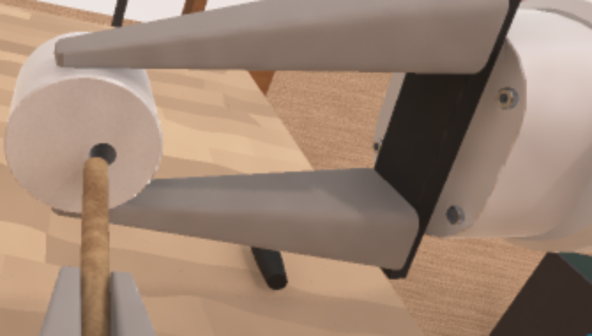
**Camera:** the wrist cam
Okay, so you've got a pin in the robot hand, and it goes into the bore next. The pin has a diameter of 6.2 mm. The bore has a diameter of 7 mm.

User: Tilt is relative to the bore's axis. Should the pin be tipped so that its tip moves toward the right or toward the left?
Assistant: Its tip should move toward the left.
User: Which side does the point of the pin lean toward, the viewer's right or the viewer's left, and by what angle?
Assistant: The viewer's right, 2°
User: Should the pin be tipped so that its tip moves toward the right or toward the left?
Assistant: Its tip should move toward the left.
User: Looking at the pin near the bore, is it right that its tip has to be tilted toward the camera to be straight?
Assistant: No
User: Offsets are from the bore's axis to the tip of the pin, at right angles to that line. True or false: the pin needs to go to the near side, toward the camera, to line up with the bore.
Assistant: True
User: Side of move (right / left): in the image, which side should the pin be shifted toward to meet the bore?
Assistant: Right
